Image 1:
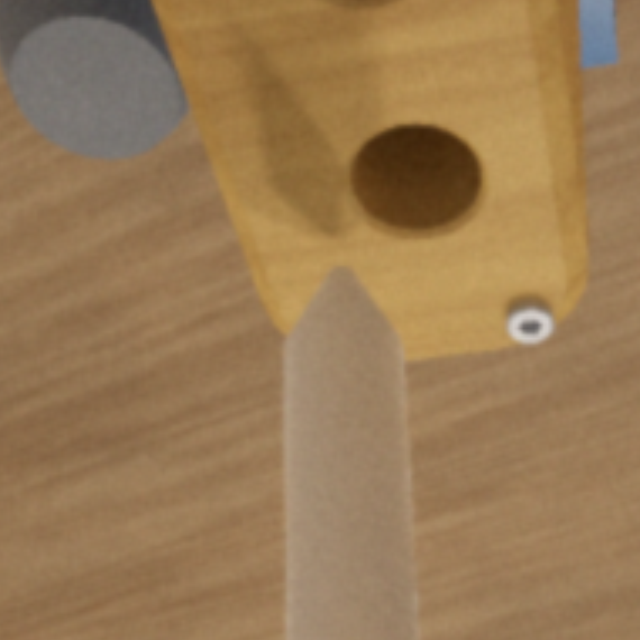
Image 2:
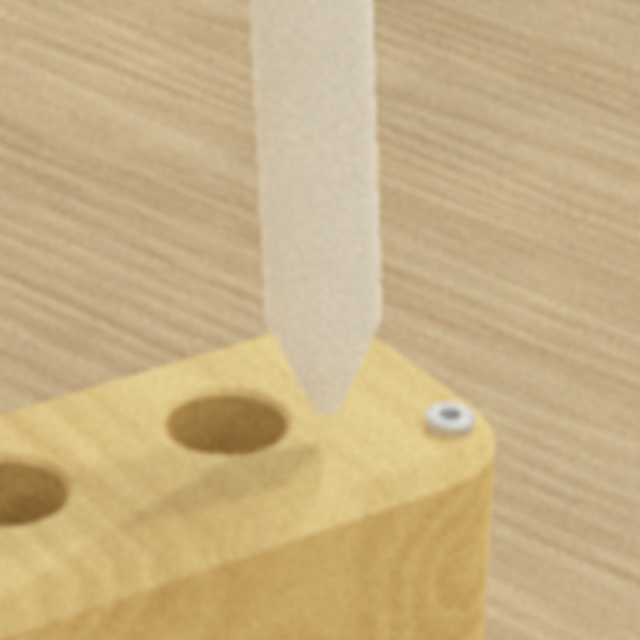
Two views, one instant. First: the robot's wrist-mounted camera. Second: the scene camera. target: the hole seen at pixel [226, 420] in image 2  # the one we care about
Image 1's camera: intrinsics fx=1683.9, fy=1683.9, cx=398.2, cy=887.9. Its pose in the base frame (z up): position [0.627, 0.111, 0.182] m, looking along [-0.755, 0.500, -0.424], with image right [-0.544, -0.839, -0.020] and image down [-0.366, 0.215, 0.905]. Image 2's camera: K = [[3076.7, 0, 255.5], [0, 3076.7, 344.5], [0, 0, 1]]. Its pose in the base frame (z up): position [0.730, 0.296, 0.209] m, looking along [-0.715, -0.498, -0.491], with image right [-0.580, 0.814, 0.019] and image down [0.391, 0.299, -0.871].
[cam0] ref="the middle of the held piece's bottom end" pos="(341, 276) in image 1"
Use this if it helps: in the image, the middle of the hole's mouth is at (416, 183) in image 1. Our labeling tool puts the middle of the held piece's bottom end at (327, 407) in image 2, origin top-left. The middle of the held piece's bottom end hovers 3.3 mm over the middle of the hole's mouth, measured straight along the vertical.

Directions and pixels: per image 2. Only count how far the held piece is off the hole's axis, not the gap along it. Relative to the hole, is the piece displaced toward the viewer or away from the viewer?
Toward the viewer
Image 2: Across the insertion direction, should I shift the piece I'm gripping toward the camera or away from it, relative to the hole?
I should shift it away from the camera.
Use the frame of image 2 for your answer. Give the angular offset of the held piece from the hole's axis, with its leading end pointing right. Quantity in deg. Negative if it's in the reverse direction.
+3.7
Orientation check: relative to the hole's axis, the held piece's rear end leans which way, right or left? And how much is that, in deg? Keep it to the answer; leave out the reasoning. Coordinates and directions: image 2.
3.7° left
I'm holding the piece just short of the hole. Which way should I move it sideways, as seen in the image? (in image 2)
Left.
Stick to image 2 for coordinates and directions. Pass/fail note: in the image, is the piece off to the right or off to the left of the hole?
Off to the right
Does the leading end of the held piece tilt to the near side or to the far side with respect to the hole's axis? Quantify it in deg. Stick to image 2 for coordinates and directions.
2.1° to the near side
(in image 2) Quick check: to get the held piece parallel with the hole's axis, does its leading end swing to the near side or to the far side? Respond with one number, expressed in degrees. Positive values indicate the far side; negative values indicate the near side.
+2.1
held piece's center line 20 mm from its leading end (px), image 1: (347, 462)
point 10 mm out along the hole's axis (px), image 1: (413, 277)
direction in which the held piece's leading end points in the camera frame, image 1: [-0.04, -0.88, 0.46]
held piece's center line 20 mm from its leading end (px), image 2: (318, 192)
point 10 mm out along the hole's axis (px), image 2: (227, 318)
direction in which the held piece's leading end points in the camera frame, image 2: [0.05, 0.89, 0.46]
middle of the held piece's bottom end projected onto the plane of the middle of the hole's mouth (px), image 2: (326, 441)
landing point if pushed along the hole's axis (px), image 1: (342, 247)
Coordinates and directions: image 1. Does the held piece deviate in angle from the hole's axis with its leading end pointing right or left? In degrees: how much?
3.3° left
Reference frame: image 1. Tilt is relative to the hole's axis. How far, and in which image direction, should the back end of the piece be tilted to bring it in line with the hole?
3.3° to the left
